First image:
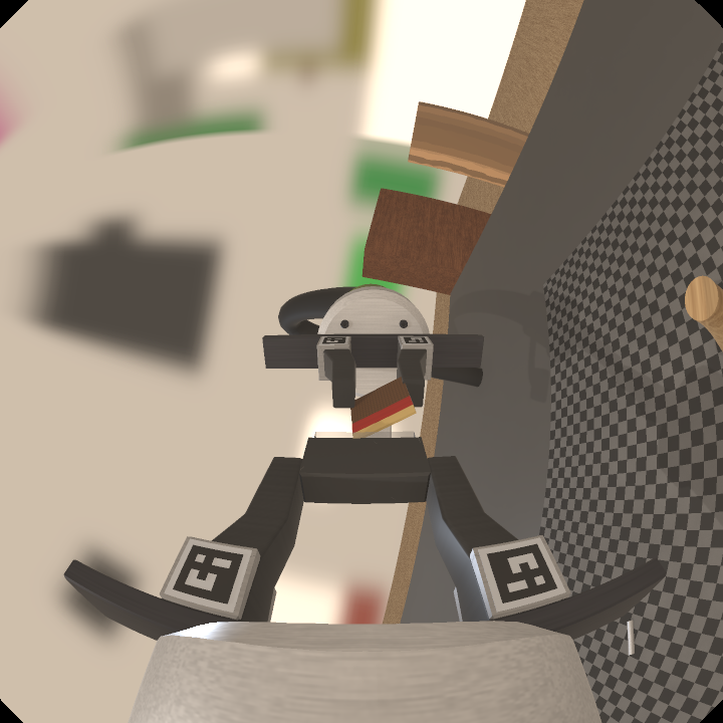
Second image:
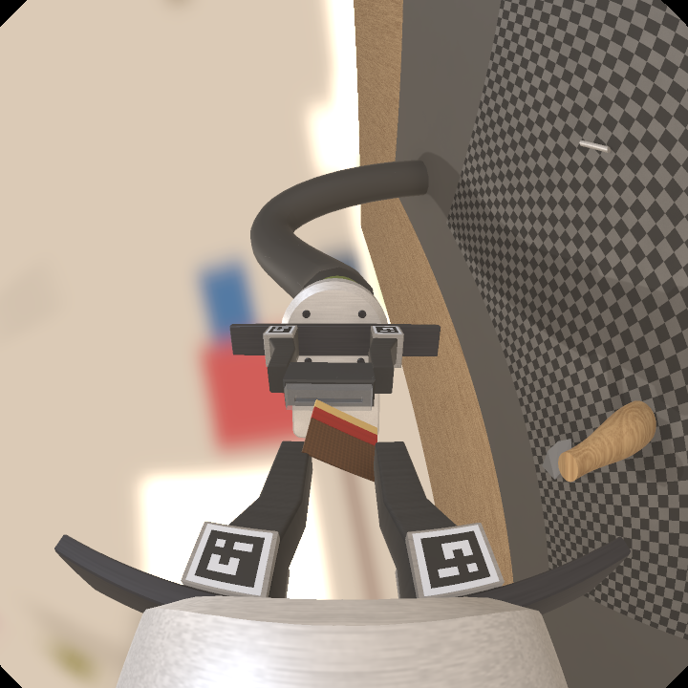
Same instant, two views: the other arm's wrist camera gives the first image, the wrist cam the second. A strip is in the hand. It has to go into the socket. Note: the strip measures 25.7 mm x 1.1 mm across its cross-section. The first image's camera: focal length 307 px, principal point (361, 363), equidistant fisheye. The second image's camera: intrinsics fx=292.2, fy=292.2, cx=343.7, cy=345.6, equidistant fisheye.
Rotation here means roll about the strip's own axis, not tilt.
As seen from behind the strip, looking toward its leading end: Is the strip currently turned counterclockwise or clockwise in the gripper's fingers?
clockwise

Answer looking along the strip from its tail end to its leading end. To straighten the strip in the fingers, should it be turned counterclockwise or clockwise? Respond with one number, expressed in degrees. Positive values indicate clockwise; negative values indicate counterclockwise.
-28

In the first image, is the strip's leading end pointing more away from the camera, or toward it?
toward
